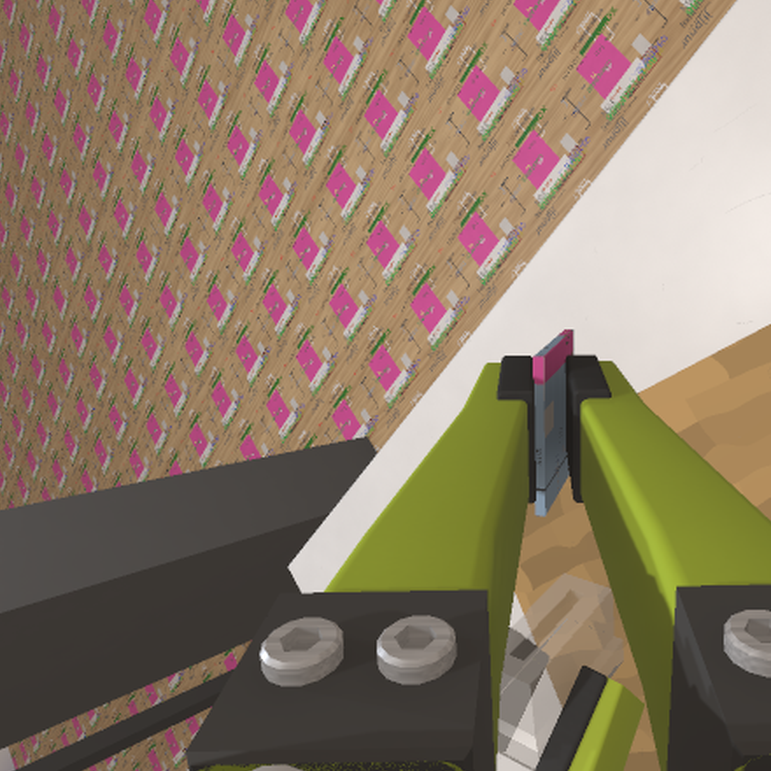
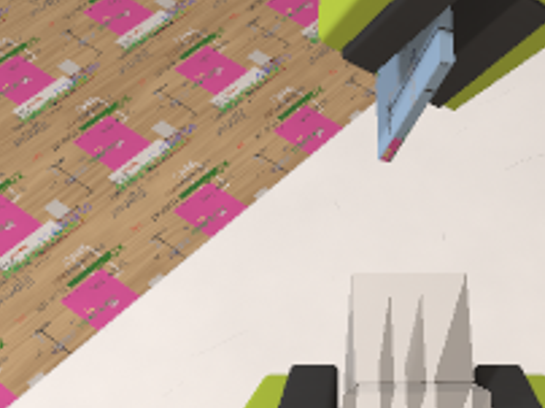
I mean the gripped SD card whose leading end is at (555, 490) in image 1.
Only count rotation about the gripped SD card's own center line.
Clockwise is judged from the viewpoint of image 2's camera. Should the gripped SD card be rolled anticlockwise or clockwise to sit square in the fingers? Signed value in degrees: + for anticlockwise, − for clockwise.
-17
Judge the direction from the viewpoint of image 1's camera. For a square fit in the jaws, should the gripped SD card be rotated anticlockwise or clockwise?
anticlockwise
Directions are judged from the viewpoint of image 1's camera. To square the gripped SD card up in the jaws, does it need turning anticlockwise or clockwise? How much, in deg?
17° anticlockwise
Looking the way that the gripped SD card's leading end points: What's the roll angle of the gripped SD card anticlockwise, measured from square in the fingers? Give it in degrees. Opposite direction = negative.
-17
